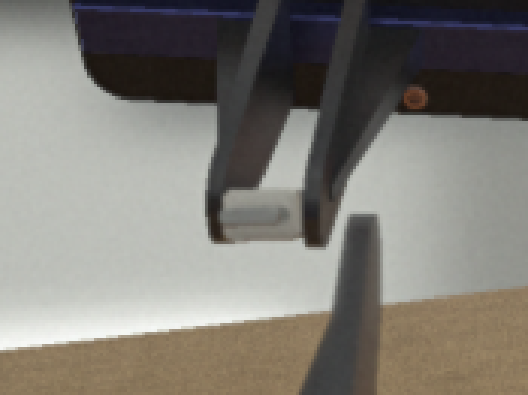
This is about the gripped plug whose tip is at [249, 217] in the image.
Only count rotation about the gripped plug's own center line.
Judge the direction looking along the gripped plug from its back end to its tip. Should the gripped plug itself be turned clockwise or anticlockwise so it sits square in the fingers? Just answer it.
anticlockwise
